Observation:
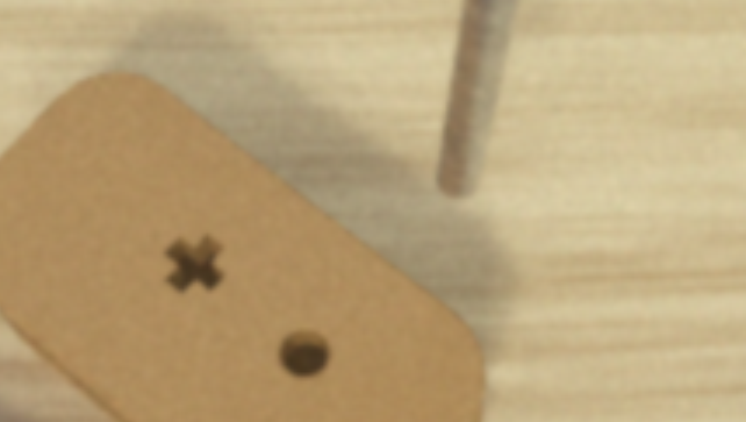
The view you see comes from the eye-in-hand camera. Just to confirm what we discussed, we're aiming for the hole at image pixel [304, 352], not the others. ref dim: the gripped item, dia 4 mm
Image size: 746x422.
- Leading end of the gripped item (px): (458, 178)
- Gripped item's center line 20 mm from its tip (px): (476, 80)
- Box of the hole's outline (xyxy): [278, 328, 329, 376]
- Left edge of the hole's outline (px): (279, 354)
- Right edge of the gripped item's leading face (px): (481, 176)
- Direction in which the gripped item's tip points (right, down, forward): [-0.10, 0.47, 0.88]
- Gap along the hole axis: 19.5 mm
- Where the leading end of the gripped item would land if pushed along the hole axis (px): (457, 255)

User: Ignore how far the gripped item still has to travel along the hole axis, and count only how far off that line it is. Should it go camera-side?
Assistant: Yes.

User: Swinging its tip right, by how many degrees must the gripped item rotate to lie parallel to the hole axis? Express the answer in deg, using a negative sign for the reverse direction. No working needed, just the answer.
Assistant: 3
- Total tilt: 4°
